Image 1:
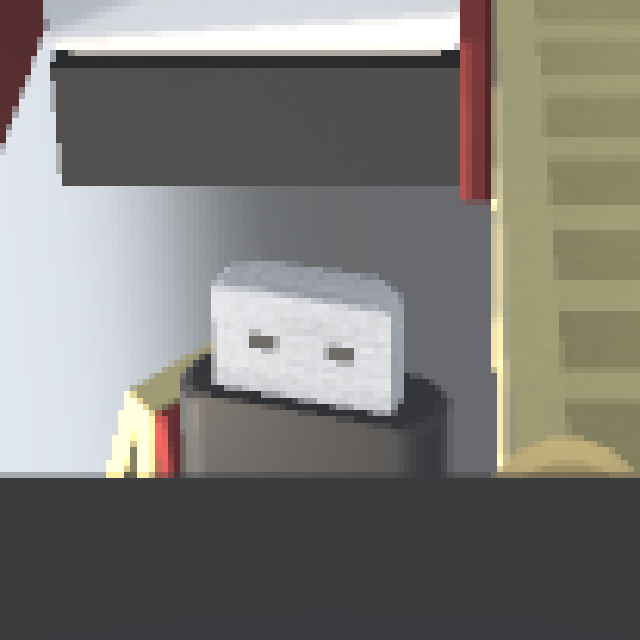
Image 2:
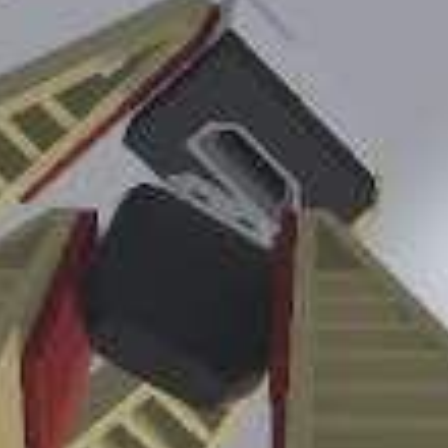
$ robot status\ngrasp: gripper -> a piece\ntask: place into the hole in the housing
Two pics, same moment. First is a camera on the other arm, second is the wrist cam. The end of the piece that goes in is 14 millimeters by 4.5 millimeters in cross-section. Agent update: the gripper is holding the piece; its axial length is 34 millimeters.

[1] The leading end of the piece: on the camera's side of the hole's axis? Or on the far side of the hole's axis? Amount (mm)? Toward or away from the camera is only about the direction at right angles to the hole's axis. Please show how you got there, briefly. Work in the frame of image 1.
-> Image 1: tip at (310, 282), hole at (270, 109)
Image 2: tip at (219, 208), hole at (250, 172)
Let g be the gap along the axis, d the offset away from image 1's camera, and s the offset to the right in image 1
s ≈ 2.3 mm
In image 1 it looks 12.9 mm out along the axis: 0.81 g - 0.59 d = 12.9
In image 2 it looks -3.0 mm across the axis (right is positive): 0.7 d - 0.72 s = -3.0
Solving: g = 14.5 mm, d = -1.9 mm
Answer: camera's side, 1.9 mm
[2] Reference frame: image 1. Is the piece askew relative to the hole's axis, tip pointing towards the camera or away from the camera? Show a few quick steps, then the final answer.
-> Tip at (310, 282)
10 mm back along its center line: (313, 396)
If it were straight, that would be at (314, 384)
The difference has a component of 13.2 px towards the camera
At about 9.22 px/mm, that's 13.2 / 9.22 = 1.4 mm
Its back end leans asin(1.4 / 10) = 8° that way, so its tip points away from the camera
Answer: away
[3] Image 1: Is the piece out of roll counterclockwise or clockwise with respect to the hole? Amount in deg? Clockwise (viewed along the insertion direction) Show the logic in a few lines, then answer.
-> Across its tip, its midline runs from (222, 268) to (400, 296)
Matched to the hole, that would run from (216, 282) to (404, 282)
So it's rolled about 16° counterclockwise
Answer: counterclockwise, 16°
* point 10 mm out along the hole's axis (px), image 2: (246, 200)
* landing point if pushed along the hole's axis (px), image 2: (226, 166)
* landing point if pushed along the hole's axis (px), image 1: (304, 123)
